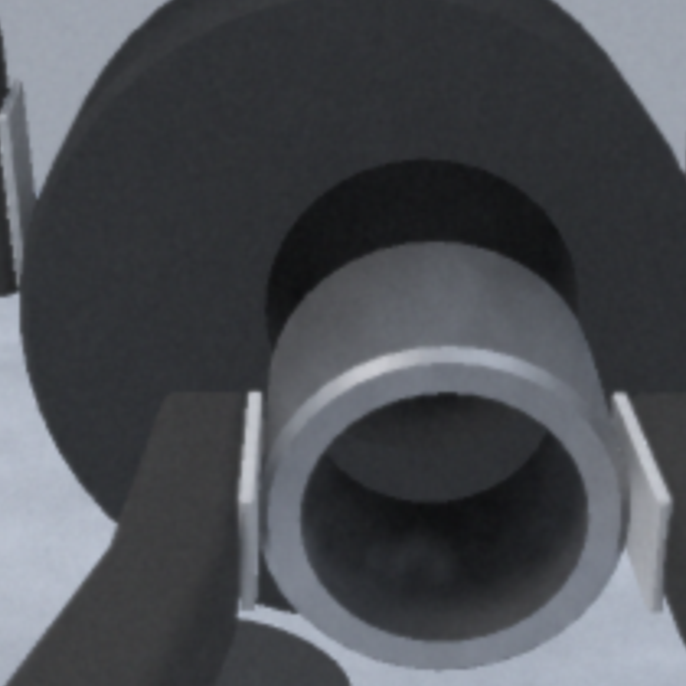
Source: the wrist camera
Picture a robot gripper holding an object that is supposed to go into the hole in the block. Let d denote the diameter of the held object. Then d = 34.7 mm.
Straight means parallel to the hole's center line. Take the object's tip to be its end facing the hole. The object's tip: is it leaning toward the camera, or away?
toward
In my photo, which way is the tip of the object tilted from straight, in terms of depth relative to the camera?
Toward the camera
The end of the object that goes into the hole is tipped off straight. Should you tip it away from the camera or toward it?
away
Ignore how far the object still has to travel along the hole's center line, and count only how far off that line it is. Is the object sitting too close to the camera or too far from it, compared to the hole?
Too far
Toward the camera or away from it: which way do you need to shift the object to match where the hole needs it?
Toward
